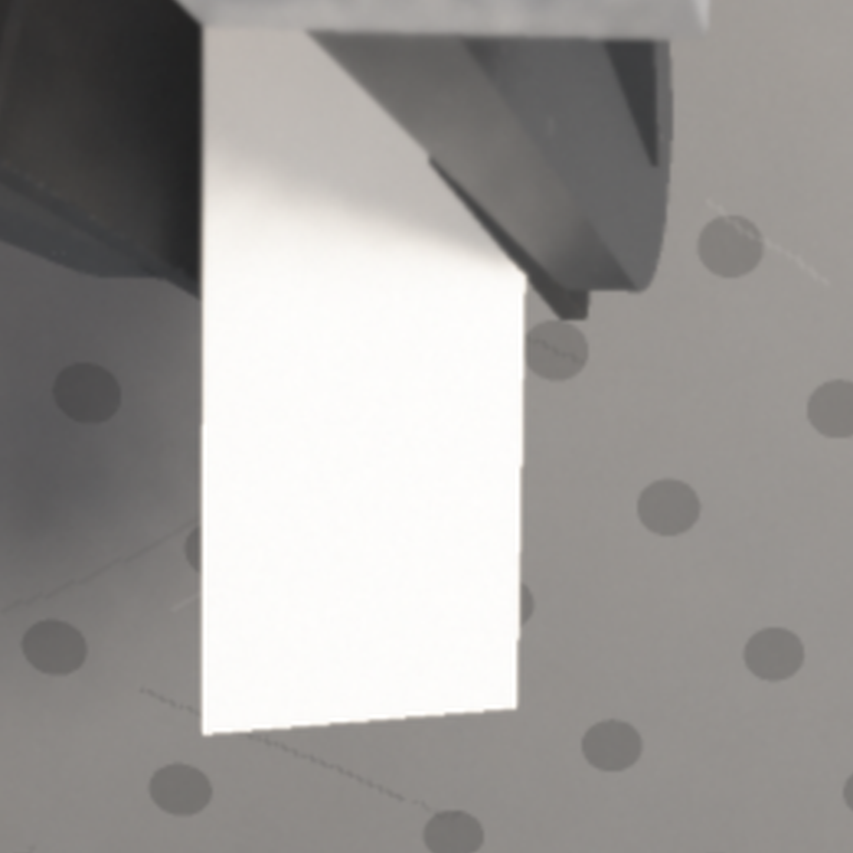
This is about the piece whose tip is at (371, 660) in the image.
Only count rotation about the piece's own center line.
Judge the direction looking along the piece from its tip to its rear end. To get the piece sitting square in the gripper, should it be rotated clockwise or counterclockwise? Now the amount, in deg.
16.9 degrees counterclockwise
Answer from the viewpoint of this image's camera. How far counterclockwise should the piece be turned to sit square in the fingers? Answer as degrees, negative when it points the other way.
-16.9
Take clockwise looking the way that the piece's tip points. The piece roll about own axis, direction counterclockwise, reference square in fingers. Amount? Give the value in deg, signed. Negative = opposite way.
+16.9
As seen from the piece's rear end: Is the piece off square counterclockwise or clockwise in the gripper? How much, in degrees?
16.9 degrees counterclockwise
